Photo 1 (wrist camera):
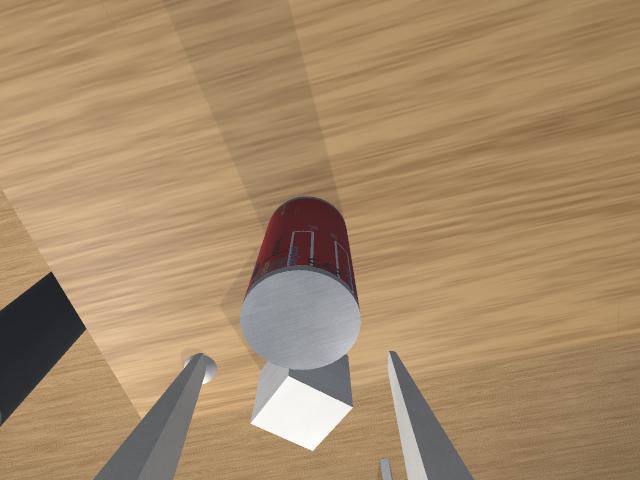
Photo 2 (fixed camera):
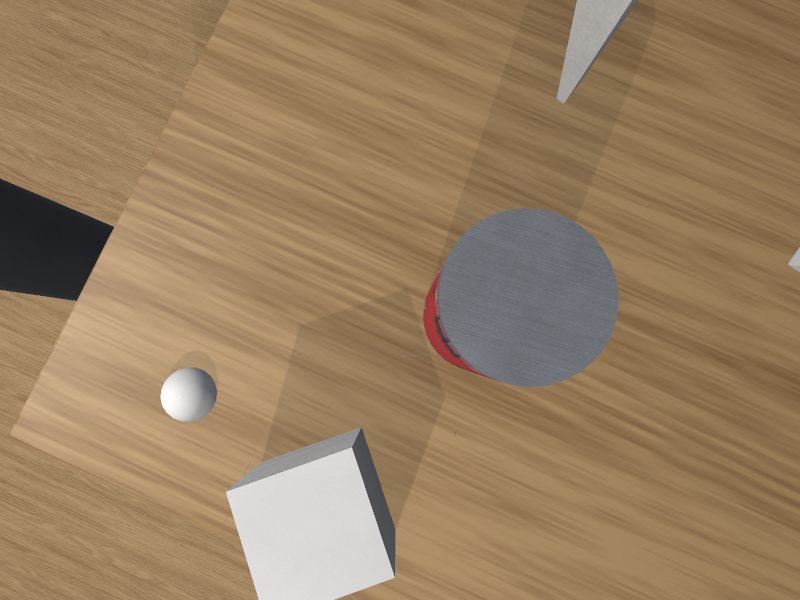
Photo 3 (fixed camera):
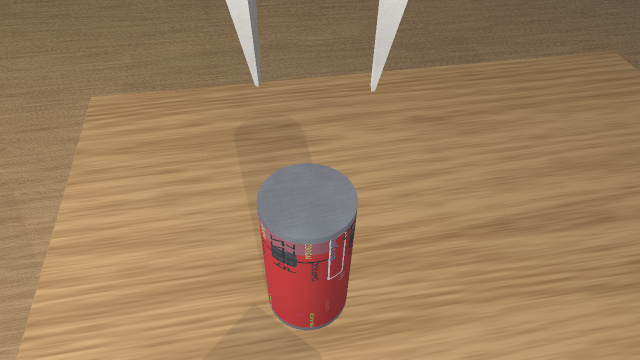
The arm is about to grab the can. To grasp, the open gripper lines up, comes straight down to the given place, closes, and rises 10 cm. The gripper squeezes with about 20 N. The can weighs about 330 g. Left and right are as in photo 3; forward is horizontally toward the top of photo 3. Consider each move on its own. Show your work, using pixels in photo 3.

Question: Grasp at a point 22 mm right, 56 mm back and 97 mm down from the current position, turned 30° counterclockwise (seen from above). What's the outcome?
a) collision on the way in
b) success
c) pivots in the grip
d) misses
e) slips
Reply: Open fingertips: (301, 277) and (387, 239)
Their height above the table: 90 mm
Way in: a finger hits the can at (295, 238).
Answer: a

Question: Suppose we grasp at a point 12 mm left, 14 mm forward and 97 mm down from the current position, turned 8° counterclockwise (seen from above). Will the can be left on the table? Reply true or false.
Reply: Open fingertips: (256, 183) and (341, 178)
Their height above the table: 90 mm
Way in: clear.
Between the pads: nothing. They close 9 mm to the side of it.
Answer: true
